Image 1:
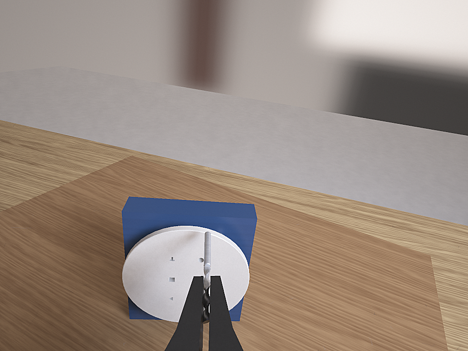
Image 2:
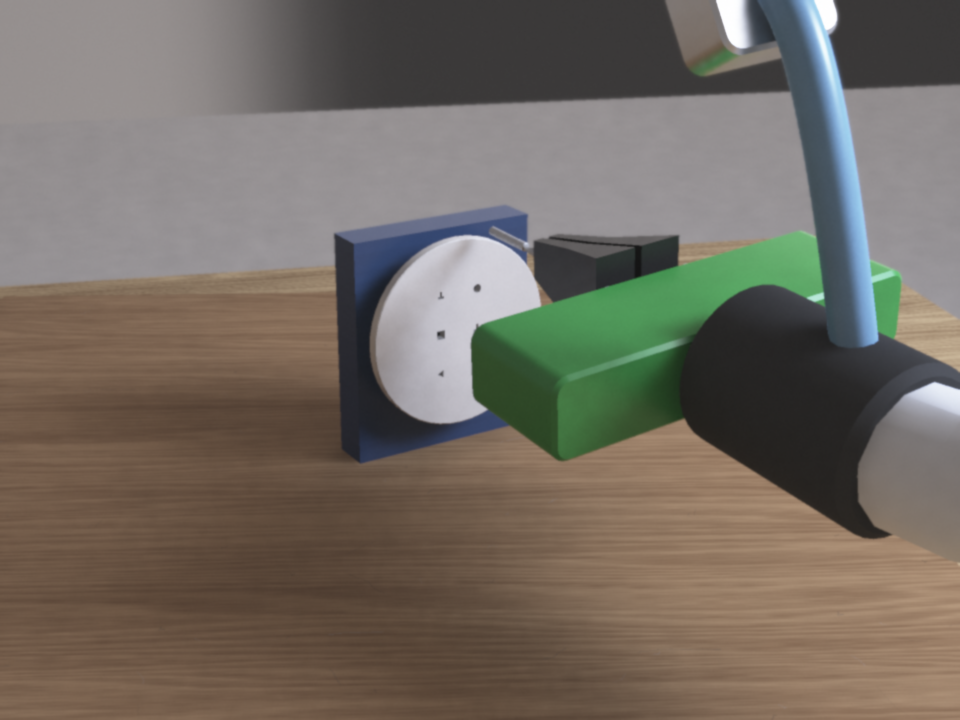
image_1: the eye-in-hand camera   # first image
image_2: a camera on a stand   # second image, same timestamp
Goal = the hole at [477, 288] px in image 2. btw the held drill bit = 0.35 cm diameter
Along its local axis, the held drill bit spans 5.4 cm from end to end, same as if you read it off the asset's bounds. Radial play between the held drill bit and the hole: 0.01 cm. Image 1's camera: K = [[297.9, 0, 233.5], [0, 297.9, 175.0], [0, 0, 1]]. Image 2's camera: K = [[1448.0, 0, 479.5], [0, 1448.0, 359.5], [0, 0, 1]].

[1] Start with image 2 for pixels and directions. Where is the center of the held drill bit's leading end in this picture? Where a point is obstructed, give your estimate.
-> (492, 230)
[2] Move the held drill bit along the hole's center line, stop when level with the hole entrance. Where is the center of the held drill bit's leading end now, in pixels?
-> (482, 226)
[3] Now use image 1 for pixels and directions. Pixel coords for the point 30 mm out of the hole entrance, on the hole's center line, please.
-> (198, 300)
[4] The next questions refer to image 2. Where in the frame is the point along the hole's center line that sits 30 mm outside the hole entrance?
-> (517, 309)
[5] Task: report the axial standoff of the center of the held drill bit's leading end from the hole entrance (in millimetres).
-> 7.0
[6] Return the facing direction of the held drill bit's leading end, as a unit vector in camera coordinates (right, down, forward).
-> [-0.54, -0.34, 0.77]
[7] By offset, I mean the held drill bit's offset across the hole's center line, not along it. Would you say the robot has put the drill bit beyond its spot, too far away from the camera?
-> No
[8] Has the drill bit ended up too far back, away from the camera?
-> No
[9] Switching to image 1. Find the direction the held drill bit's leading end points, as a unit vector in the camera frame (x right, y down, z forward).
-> [-0.07, -0.49, 0.87]
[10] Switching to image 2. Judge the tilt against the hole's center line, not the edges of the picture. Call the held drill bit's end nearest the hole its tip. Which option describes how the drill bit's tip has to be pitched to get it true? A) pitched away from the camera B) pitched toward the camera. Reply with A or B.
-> A
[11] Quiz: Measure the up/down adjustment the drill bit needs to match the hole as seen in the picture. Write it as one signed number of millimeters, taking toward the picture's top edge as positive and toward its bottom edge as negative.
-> -23.8 mm
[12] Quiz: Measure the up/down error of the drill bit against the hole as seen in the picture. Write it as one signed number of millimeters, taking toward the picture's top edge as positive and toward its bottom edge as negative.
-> +23.8 mm
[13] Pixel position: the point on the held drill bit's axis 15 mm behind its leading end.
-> (512, 241)
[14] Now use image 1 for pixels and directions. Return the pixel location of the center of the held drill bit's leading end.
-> (207, 233)
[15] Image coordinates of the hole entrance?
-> (200, 260)
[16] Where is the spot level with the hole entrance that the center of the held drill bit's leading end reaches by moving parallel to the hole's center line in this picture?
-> (207, 225)
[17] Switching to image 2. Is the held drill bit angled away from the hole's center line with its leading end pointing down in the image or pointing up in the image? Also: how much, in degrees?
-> 1° up
